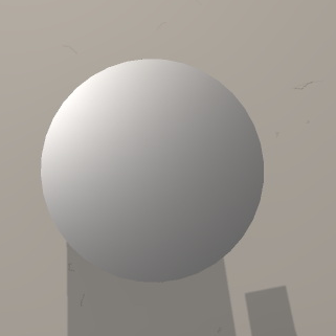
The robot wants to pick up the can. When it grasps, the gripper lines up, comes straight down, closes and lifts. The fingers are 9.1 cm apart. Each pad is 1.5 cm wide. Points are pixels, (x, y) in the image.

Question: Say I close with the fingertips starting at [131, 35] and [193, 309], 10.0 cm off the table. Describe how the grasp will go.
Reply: It's held firmly, and lifts cleanly.
